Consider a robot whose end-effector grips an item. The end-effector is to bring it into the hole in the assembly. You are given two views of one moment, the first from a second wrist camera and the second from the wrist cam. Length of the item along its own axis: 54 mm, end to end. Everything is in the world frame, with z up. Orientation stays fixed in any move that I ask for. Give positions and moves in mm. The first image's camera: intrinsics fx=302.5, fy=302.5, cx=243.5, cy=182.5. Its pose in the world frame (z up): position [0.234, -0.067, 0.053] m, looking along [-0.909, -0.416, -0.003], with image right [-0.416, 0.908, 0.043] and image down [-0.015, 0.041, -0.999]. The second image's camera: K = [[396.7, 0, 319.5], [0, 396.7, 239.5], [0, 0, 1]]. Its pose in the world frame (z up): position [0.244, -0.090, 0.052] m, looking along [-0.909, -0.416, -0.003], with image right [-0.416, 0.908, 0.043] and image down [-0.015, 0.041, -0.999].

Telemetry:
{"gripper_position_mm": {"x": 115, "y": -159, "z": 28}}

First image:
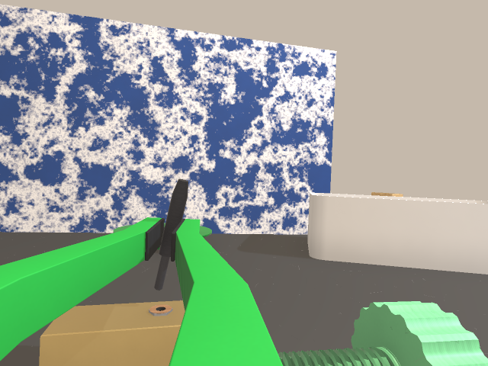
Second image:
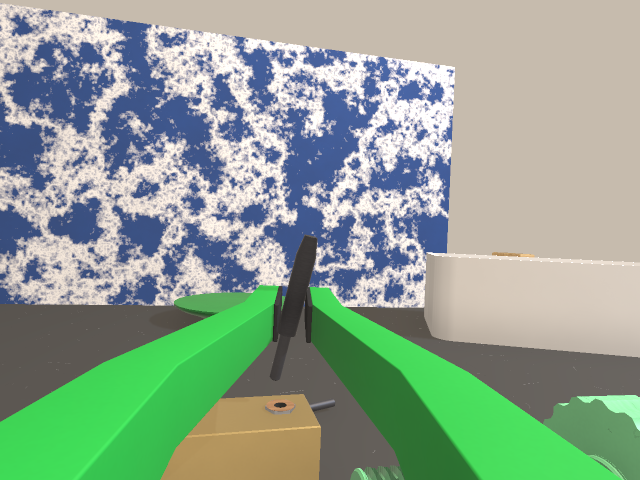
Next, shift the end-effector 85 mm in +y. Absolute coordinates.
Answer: {"x": 115, "y": -74, "z": 28}
